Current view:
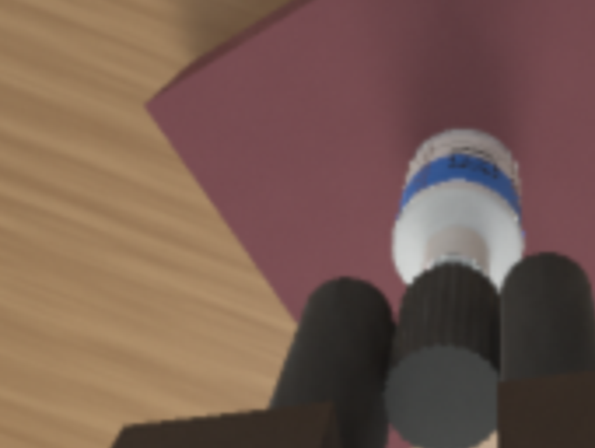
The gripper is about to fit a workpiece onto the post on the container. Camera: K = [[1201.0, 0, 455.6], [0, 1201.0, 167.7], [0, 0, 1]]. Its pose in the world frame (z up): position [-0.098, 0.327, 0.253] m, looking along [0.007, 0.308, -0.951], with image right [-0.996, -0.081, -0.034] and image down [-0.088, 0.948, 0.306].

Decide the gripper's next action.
It's lined up and straight, so push it straight on.
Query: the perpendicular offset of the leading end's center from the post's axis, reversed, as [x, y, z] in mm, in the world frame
[0.1, 0.0, 0.0]
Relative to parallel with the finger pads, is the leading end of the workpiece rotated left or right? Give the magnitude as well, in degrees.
0.0 degrees
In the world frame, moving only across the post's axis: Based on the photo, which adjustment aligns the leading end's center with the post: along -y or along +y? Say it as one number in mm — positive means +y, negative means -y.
0.0
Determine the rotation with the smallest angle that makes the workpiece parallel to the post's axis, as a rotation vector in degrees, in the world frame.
[0, 0, 0]
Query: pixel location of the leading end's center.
[452, 311]
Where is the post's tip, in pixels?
[454, 287]
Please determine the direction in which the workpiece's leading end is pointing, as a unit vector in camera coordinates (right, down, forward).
[0.03, -0.31, 0.95]
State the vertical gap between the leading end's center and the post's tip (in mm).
9.5 mm
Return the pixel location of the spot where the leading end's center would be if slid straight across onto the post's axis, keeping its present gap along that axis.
[451, 311]
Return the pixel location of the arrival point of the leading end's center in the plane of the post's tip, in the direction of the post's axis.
[454, 286]
